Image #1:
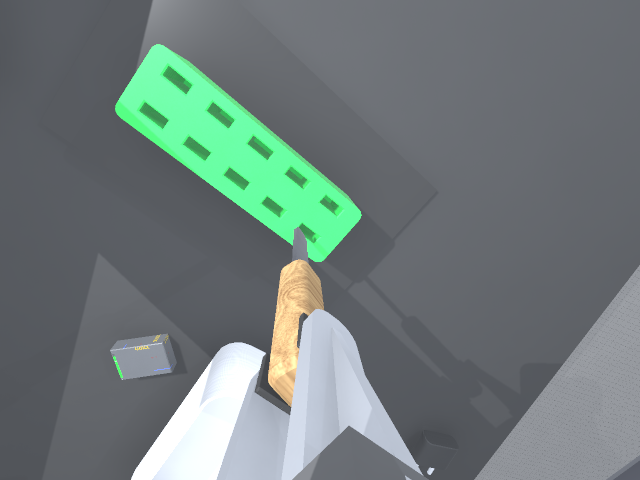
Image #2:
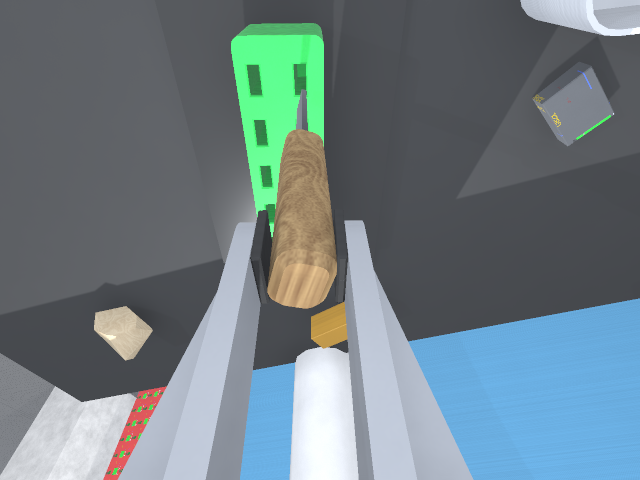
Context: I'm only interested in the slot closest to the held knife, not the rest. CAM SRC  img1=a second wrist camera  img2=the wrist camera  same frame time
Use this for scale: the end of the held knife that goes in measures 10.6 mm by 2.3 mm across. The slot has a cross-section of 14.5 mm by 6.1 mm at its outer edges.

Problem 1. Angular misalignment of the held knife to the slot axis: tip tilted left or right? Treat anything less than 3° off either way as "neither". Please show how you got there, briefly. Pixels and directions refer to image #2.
Tip at (301, 95)
50 mm back along its center line: (301, 136)
If it were straight, that would be at (298, 133)
The difference has a component of 3.3 px right
At about 2.56 px/mm, that's 3.3 / 2.56 = 1.3 mm
Its tail end leans asin(1.3 / 50) = 1° that way, so its tip points left
Answer: neither

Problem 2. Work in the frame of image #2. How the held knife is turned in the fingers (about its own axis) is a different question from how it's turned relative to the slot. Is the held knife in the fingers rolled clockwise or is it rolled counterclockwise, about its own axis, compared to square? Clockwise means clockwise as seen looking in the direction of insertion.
clockwise

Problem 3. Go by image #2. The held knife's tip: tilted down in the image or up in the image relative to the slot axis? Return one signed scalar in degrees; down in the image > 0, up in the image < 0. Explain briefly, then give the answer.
Tip at (301, 95)
50 mm back along its center line: (301, 136)
If it were straight, that would be at (298, 133)
The difference has a component of 2.5 px down in the image
At about 2.5 px/mm, that's 2.5 / 2.5 = 1.0 mm
Its tail end leans asin(1.0 / 50) = 1° that way, so its tip points up in the image
Answer: -1

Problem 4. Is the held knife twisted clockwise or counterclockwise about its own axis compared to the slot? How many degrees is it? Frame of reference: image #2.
16° clockwise

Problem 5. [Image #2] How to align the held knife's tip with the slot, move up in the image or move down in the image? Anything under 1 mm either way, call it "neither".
up
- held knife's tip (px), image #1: (300, 231)
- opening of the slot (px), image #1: (308, 233)
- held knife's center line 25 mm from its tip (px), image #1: (300, 245)
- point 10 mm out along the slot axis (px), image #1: (308, 239)
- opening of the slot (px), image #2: (300, 80)
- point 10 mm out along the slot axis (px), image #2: (299, 85)
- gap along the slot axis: 4.7 mm
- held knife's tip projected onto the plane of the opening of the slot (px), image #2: (301, 92)
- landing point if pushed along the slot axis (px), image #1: (300, 228)

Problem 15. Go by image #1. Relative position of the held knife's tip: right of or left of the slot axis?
left
